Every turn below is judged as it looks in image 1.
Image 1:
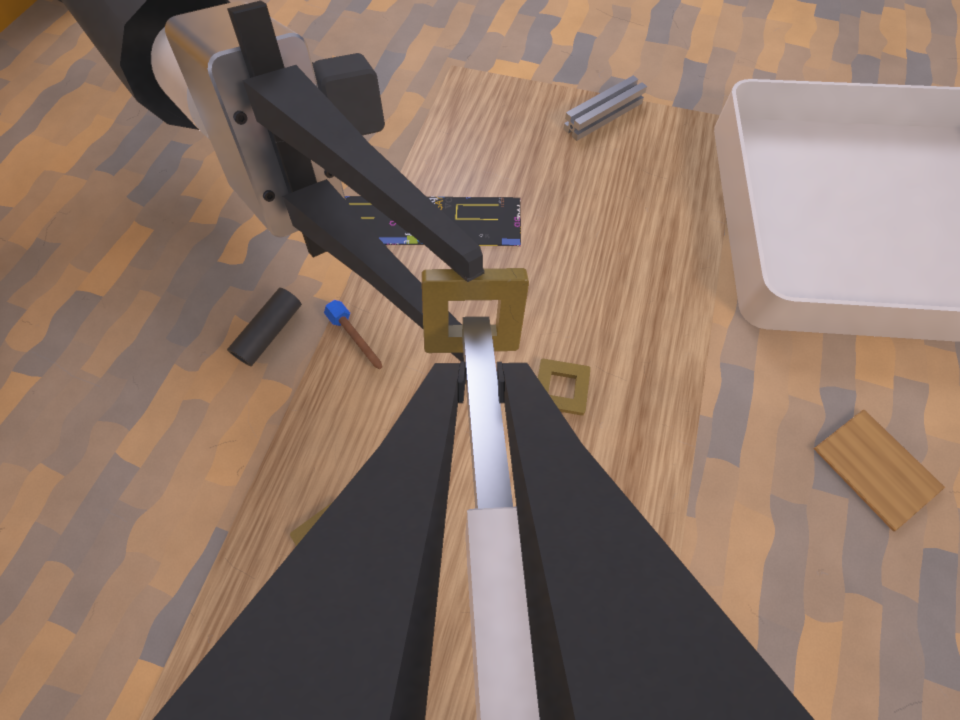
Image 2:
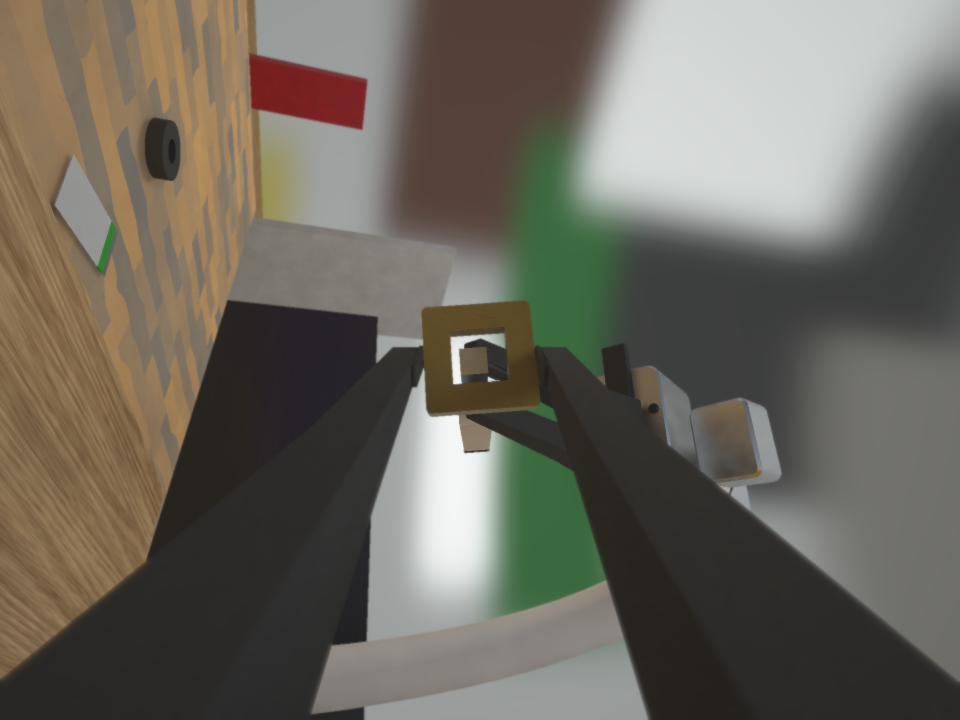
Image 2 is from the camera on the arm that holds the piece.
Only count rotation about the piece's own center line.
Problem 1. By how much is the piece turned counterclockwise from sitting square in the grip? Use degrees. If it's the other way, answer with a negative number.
-4
